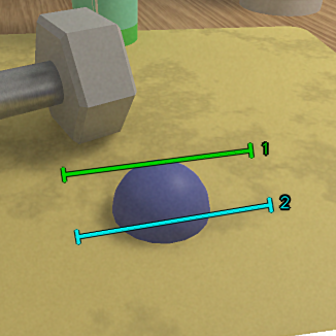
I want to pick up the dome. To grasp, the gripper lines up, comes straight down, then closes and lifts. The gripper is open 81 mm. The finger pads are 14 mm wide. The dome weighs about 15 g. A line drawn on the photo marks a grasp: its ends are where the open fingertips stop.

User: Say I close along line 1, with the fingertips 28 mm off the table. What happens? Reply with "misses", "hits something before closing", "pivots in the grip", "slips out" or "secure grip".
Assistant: misses
